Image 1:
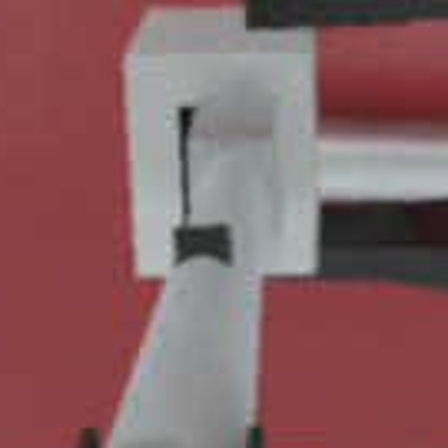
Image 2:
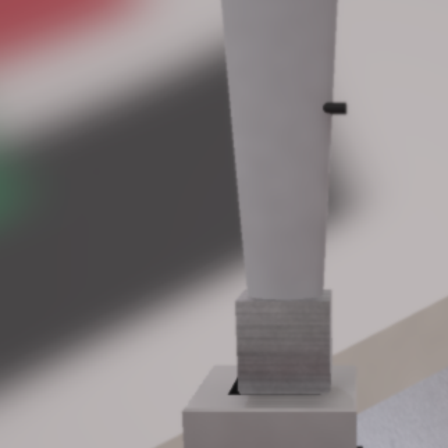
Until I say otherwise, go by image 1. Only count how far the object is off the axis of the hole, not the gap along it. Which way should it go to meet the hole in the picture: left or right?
Left
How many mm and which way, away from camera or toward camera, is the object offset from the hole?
2.8 mm toward the camera.
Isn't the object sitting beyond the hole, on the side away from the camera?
No
